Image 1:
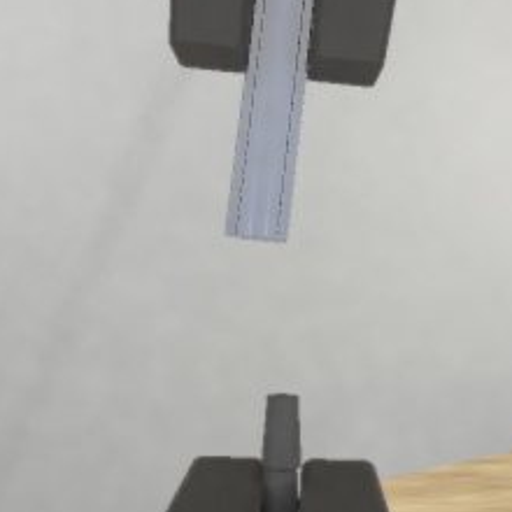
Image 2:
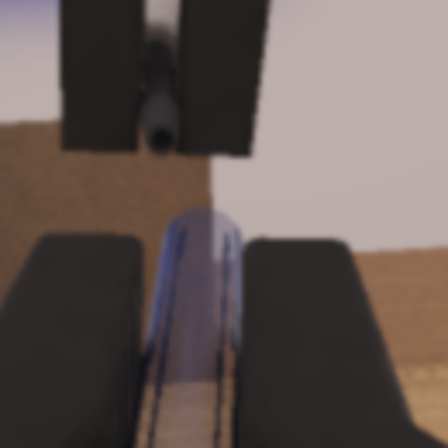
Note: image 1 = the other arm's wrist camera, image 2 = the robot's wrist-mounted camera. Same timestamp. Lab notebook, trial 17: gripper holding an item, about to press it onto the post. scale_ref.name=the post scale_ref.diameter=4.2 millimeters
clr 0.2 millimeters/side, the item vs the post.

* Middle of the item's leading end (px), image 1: (255, 239)
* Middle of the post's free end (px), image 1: (282, 395)
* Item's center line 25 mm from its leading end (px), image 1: (282, 21)
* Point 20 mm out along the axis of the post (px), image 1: (286, 202)
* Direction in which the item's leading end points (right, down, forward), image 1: [-0.11, 0.98, -0.17]
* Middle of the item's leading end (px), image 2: (203, 246)
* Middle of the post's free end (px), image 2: (161, 139)
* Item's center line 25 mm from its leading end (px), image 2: (187, 400)
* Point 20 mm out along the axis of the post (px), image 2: (166, 221)
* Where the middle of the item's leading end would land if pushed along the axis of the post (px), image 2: (195, 177)
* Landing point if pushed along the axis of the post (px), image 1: (251, 390)

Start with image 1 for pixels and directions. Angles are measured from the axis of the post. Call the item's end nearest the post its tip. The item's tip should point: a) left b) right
b

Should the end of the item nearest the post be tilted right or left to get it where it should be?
right

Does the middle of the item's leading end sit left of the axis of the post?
Yes

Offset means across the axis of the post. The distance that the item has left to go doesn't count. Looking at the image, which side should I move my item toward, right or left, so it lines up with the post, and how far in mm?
Right, 3 mm

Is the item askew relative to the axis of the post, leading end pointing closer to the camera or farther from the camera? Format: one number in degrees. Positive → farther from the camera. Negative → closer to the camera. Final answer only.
0

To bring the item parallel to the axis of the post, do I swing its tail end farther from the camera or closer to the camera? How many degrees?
0°

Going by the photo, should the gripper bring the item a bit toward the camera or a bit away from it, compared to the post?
A bit toward the camera, 4 mm.

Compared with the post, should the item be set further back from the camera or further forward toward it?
Further forward
